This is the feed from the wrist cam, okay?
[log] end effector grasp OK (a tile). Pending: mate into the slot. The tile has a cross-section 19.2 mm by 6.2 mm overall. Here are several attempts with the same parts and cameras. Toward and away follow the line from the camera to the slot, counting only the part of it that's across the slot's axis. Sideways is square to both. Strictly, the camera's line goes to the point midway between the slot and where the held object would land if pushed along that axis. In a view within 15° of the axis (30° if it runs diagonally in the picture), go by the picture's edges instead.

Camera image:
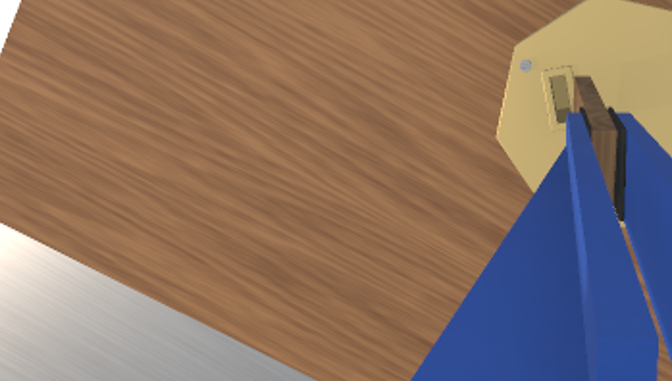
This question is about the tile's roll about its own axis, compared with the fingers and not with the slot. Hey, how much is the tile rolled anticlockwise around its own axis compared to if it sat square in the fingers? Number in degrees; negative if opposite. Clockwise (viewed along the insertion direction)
-1.5
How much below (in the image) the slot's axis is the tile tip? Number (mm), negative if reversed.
-0.7
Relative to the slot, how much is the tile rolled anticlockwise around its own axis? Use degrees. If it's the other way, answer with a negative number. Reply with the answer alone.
-11.5
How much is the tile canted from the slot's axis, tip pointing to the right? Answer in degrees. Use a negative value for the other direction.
-0.5
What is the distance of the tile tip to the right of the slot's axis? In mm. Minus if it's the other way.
7.6
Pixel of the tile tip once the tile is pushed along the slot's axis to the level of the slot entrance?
[580, 97]
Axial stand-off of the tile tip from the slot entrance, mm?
Unclear from nearly end-on: probably 0 to 11 mm. A side view would settle it.

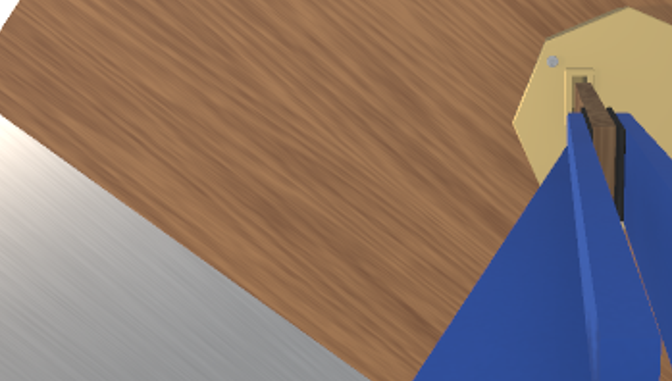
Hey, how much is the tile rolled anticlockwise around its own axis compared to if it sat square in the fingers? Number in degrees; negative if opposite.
0.0
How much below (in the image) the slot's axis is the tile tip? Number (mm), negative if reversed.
0.0
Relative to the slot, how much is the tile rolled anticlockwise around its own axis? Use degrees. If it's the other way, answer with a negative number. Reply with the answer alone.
0.0
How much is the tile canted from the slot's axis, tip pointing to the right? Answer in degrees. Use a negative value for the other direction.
0.0
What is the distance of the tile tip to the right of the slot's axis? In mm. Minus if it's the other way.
0.0
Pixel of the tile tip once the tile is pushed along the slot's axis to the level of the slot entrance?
[579, 98]
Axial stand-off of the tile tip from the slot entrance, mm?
Unclear from nearly end-on: probably 1 to 27 mm. A side view would settle it.

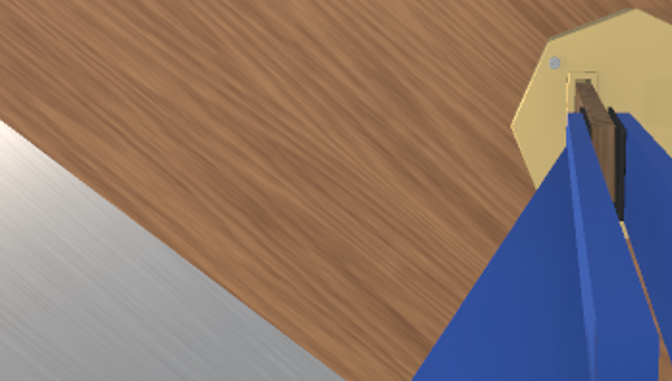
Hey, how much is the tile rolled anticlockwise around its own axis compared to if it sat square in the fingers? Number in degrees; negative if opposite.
1.0
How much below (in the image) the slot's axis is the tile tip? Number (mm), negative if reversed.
0.0
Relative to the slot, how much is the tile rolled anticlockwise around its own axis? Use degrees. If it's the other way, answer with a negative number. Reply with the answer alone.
2.7
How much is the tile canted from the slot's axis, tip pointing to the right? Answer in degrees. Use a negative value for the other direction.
0.2
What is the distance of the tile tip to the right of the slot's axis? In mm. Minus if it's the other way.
0.0
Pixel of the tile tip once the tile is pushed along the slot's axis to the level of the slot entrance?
[581, 102]
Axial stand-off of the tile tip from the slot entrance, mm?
Unclear from nearly end-on: probably 0 to 15 mm. A side view would settle it.

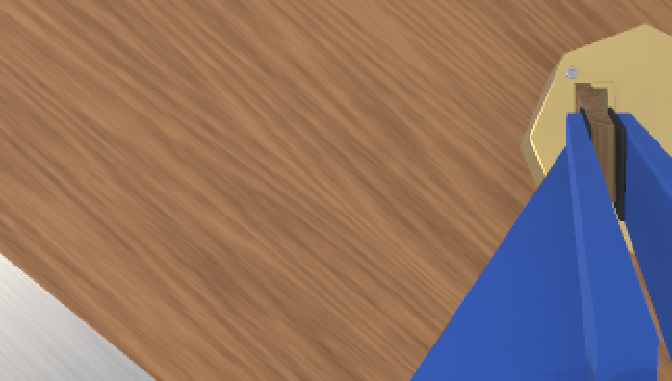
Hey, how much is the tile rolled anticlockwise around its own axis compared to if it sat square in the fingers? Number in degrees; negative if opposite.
1.8
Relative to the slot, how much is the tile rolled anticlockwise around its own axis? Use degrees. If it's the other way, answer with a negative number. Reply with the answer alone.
3.1
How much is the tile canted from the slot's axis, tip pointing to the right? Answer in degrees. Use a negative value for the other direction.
8.4
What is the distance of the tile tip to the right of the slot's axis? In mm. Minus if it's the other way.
-9.6
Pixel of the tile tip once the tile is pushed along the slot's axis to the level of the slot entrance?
[577, 110]
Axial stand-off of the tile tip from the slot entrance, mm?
Unclear at this size: probably 0 to 13 mm. A closer look would help.

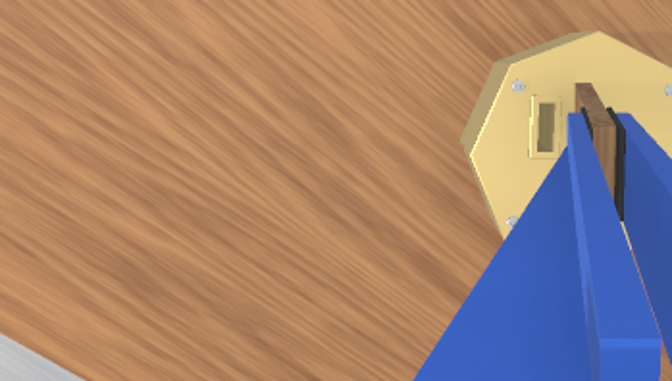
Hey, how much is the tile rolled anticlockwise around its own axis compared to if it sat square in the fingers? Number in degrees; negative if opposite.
0.0
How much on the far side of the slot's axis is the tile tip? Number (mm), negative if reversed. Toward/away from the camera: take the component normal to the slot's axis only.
9.8
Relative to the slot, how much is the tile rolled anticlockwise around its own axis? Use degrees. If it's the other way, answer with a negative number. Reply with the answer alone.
3.0
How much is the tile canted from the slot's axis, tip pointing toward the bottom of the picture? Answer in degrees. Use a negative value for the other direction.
-9.0
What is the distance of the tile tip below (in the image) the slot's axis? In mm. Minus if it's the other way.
-13.1
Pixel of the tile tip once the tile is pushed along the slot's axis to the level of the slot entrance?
[580, 106]
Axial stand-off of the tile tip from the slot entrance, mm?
Unclear at this size: probably 0 to 6 mm. A closer look would help.
